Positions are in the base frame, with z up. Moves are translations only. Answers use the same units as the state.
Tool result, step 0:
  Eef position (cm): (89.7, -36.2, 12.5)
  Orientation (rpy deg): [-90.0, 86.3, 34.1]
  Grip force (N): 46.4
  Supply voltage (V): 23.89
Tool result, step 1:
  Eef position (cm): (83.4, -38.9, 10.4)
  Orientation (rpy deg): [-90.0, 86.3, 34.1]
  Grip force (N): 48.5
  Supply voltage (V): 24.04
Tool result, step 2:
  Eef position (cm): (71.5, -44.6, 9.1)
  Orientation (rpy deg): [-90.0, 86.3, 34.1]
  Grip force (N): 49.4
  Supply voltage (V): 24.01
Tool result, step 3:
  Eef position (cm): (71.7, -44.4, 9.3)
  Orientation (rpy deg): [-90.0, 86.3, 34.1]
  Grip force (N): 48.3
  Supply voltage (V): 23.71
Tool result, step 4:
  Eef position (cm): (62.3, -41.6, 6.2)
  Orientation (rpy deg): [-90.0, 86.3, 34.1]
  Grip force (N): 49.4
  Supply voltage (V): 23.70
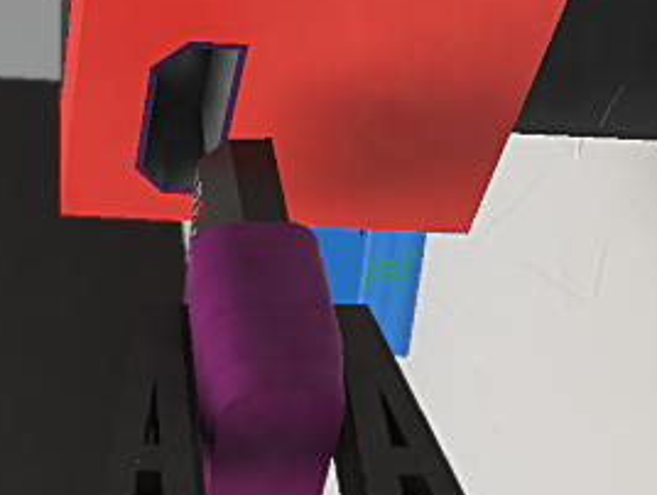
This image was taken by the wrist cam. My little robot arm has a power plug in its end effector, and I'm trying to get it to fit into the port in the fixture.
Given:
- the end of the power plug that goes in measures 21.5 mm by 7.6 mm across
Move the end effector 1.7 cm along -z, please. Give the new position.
(62.3, -41.6, 4.5)
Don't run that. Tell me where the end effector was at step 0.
(89.7, -36.2, 12.5)
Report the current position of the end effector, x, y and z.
(62.3, -41.6, 6.2)
